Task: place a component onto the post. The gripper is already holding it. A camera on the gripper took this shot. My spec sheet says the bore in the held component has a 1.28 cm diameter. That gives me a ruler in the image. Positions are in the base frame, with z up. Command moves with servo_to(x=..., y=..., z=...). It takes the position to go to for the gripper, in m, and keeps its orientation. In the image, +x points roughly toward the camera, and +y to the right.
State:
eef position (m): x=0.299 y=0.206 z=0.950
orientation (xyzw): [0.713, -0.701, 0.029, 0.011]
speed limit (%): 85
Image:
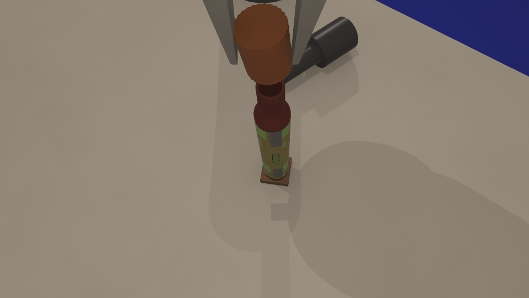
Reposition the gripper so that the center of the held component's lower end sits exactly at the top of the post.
servo_to(x=0.300, y=0.206, z=0.939)
